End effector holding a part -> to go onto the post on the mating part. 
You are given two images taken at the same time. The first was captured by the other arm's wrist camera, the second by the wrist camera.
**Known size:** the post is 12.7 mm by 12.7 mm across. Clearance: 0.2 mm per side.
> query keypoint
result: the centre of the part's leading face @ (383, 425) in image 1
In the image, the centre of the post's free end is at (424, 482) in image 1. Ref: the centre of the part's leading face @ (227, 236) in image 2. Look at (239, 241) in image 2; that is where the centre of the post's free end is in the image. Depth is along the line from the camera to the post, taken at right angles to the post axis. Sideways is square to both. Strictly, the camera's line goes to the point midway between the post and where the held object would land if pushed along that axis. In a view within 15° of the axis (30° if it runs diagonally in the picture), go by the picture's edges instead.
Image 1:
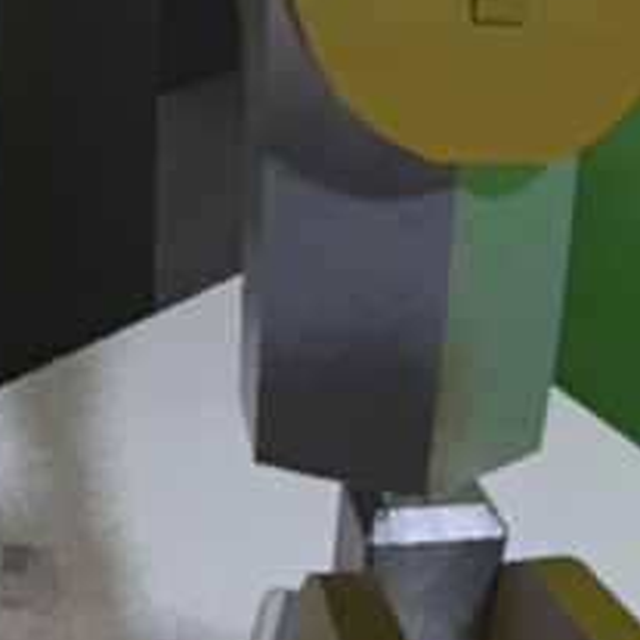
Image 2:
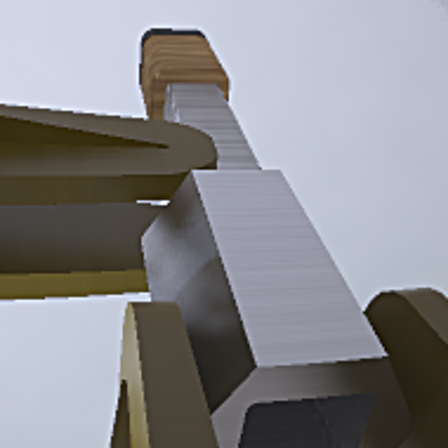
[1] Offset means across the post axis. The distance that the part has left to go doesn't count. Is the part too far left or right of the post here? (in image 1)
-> left
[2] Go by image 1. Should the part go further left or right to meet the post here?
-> right
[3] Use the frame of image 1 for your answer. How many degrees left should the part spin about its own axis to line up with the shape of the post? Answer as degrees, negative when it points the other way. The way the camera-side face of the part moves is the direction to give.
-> 0
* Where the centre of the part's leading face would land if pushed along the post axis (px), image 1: (374, 506)
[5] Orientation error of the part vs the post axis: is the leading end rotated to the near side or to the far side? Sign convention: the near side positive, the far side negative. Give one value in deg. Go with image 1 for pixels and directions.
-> 1
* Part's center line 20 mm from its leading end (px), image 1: (402, 176)
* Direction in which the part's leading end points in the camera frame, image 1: [0.00, 0.97, 0.24]
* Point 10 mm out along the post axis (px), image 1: (437, 377)
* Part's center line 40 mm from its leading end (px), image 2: (296, 430)
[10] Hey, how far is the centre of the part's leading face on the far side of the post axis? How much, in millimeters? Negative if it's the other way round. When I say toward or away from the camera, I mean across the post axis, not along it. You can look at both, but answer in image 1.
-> -5.2
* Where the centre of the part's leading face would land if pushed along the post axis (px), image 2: (219, 212)
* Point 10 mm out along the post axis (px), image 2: (251, 275)
